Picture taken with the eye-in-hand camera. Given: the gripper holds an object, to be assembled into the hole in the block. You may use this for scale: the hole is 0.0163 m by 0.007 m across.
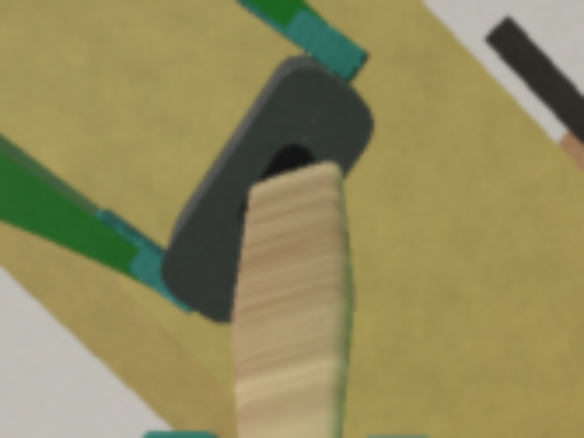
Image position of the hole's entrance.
(277, 190)
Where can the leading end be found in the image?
(296, 180)
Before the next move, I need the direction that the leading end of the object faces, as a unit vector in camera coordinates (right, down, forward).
[0.01, -0.42, 0.91]
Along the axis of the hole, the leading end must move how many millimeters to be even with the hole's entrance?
Unclear when looking along the axis: about 18 to 41 mm. A side view would help.
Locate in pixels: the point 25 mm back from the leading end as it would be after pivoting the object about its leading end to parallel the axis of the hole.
(300, 209)
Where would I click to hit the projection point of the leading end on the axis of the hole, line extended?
(278, 216)
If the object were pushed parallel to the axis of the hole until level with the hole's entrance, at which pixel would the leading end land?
(293, 157)
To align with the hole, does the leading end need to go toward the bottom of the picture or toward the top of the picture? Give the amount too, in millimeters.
5 mm down
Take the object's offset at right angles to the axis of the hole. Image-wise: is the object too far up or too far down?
Too far up
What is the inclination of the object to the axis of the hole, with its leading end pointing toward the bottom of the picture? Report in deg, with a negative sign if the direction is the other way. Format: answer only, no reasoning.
-6
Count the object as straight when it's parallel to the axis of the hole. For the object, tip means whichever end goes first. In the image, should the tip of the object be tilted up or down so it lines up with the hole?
down
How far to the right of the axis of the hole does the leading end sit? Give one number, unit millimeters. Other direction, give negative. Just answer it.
2
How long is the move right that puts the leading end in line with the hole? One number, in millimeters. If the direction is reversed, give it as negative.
-2
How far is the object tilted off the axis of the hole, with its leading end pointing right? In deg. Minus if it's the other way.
2
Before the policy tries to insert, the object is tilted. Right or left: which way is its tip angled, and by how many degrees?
Right, 2 degrees
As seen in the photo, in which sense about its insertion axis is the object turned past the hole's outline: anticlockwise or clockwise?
clockwise
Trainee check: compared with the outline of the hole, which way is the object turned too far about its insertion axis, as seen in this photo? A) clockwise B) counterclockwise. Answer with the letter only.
A
